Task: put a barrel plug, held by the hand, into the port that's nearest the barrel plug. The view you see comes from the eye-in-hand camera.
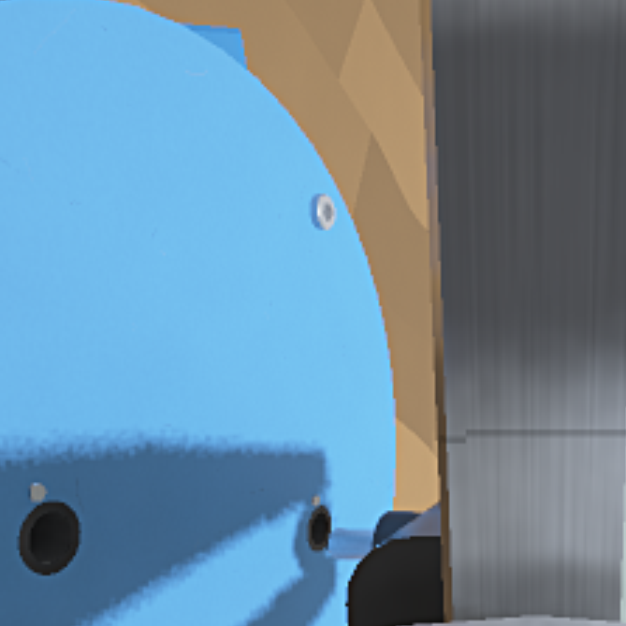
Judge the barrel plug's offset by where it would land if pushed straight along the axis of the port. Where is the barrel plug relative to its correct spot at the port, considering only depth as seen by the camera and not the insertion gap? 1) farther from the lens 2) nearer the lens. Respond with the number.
2
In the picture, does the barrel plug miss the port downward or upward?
It misses downward in the picture.
